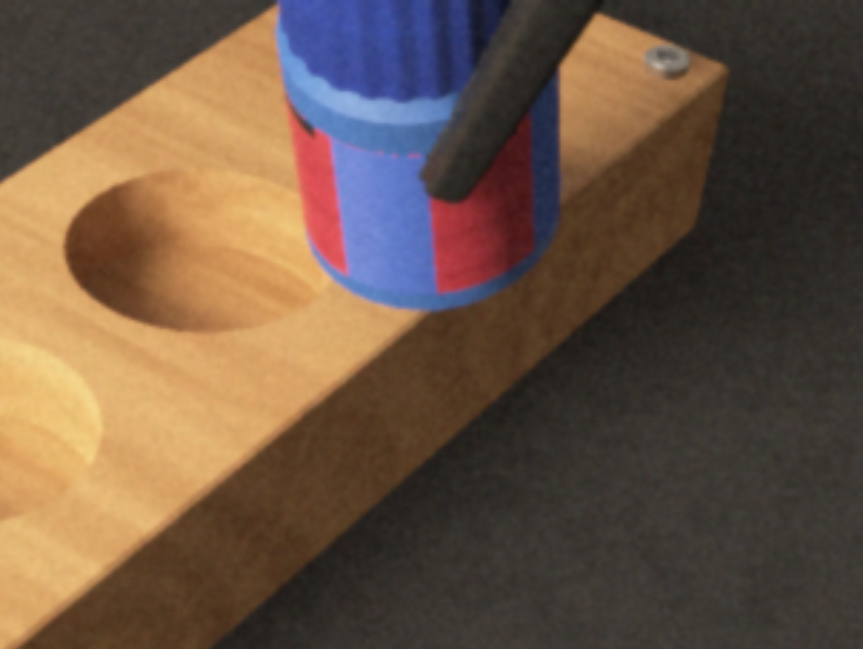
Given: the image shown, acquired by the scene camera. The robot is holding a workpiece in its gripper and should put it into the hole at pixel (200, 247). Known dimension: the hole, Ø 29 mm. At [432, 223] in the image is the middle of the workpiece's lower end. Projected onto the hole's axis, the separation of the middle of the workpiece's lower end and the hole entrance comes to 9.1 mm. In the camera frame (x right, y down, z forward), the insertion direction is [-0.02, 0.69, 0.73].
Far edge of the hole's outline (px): [211, 169]
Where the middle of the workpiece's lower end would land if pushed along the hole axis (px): [423, 296]
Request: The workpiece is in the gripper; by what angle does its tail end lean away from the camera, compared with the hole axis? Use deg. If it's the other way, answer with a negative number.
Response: -14
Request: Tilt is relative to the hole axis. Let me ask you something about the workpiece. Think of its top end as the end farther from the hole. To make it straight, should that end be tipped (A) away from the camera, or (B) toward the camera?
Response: A
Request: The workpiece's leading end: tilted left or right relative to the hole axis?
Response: Right
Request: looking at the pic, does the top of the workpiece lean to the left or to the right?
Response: left
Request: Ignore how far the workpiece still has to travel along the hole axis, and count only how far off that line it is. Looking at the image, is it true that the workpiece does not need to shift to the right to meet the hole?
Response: Yes
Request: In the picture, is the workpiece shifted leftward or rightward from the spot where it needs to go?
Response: It's shifted rightward.
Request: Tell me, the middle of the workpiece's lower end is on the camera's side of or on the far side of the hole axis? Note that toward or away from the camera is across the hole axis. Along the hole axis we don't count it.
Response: Camera's side
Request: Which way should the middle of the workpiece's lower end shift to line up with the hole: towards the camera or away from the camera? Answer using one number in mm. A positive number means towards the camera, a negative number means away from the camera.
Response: -5.7
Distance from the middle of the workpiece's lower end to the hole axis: 24.3 mm
